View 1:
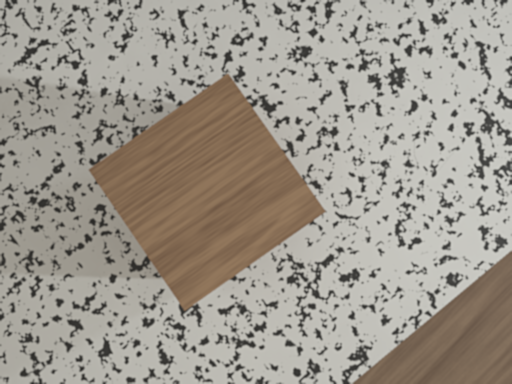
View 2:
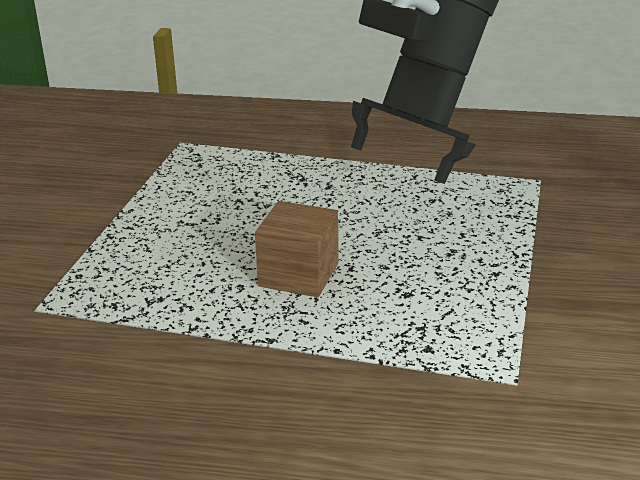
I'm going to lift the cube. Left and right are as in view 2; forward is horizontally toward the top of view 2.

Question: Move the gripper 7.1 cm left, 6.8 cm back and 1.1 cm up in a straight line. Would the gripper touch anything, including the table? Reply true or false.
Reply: false
